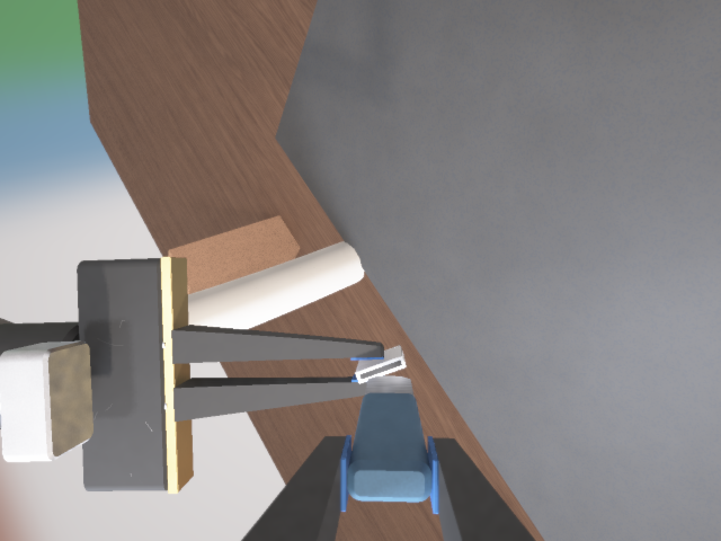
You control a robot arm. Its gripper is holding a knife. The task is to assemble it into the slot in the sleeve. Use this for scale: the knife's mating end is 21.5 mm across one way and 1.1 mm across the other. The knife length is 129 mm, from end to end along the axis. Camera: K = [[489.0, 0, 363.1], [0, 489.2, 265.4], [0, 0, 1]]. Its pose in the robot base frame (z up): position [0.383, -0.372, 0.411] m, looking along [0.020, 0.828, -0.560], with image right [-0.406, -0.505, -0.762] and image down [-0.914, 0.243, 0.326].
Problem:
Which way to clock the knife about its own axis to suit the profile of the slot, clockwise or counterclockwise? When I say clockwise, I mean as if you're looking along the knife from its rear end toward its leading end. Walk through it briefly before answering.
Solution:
Across its leading end, its midline runs from (378, 376) to (400, 376)
Matched to the slot, that would run from (378, 380) to (399, 372)
So it's rolled about 20° clockwise
=> Counterclockwise

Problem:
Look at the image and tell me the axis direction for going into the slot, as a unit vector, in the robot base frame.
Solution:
[0.00, 0.80, -0.59]

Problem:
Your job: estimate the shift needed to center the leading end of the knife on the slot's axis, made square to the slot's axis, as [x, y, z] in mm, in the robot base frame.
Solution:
[3.9, 1.9, 2.5]

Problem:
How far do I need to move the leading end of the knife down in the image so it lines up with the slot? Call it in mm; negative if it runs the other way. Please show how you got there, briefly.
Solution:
Leading end at (389, 376), slot at (380, 369)
Gap along the axis ≈ 5.5 mm
Pushed straight in, it lands at (389, 374)
Its miss has a component of 4.4 px down in the image
Scale that way ≈ 1.88 px/mm
Offset = 4.4 / 1.88 = 2.3 mm
=> -2.3

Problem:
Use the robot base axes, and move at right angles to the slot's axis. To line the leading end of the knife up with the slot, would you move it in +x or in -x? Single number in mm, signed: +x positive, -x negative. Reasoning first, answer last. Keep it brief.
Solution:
Move right ≈ -4.5 mm, along [-0.41, -0.54, -0.74]
Move down in the image ≈ -2.3 mm, along [-0.91, 0.24, 0.33]
x: -4.5 × -0.41 + -2.3 × -0.91 = 3.9 mm
=> +3.9

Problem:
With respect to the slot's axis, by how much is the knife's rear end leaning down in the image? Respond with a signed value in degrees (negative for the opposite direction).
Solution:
-1
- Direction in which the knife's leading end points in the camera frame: [0.05, 0.01, 1.00]
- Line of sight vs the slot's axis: 12°
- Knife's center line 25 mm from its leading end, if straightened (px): (389, 388)
